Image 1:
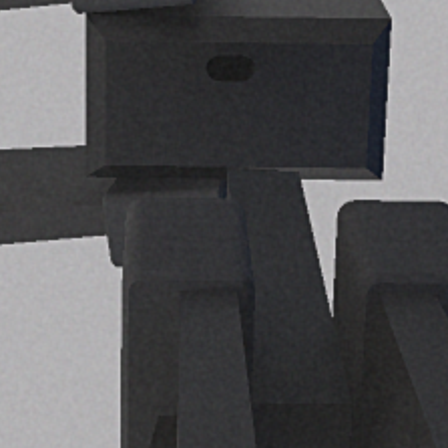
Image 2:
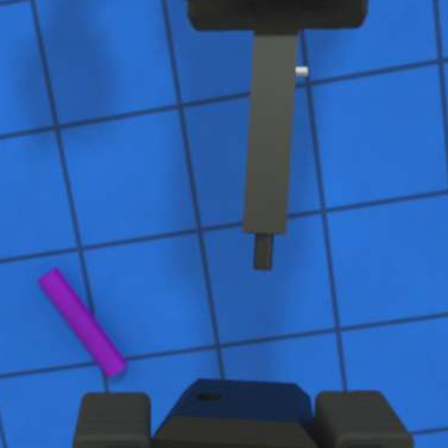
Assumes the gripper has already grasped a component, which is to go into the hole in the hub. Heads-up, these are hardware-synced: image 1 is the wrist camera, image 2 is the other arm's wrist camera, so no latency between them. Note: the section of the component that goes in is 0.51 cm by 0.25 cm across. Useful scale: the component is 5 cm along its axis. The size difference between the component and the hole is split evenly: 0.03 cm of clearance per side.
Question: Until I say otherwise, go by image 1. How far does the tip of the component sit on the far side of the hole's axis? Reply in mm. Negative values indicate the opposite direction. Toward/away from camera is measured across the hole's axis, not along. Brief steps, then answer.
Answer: Image 1: leading end at [259, 178], hole at [230, 68]
Image 2: leading end at [262, 269], hole at [209, 397]
Let g be the gap along the axis, d the offset away from image 1's camera, and s the offset to the right in image 1
s ≈ 1.2 mm
In image 1 it looks 11.9 mm out along the axis: 0.29 g + 0.96 d - 0.01 s = 11.9
In image 2 it looks 18.0 mm out along the axis: 0.98 g + 0.02 d + 0.17 s = 18.0
Solving: g = 18.0 mm, d = 7.0 mm
Answer: 7.0

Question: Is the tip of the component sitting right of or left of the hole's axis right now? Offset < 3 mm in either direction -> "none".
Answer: none

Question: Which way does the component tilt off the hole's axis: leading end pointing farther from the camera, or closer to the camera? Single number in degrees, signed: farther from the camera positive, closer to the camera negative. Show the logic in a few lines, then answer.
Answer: If it were straight, the component would be seen about 21° from end-on
It's seen about 23° from end-on
Its tail end leans 23 - 21 = 2° farther from the camera, so its leading end points closer to the camera
Answer: -2
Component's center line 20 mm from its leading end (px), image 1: [272, 261]
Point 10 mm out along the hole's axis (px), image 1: [234, 94]
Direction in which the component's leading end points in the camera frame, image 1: [-0.01, -0.29, 0.96]
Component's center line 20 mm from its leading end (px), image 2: [271, 125]
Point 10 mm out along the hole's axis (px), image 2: [211, 325]
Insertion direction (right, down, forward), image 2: [-0.02, 1.00, 0.07]
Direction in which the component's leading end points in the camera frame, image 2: [-0.05, 1.00, 0.07]
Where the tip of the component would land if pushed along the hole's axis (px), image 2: [258, 396]
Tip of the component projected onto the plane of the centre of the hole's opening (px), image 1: [250, 123]

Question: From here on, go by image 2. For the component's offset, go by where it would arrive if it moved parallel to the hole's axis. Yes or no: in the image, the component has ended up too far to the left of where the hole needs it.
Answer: No
